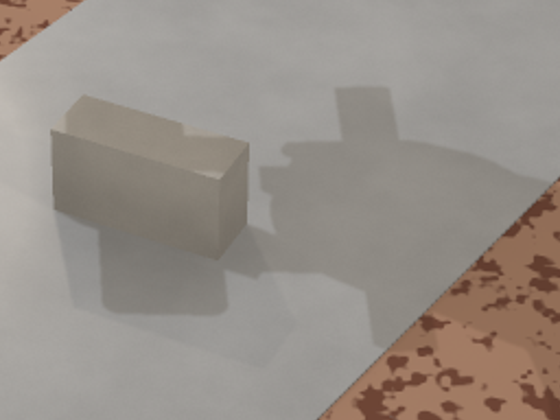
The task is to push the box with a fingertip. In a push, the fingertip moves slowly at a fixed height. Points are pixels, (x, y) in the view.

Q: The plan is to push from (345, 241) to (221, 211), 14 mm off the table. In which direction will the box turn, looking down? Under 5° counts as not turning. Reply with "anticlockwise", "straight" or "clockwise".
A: straight
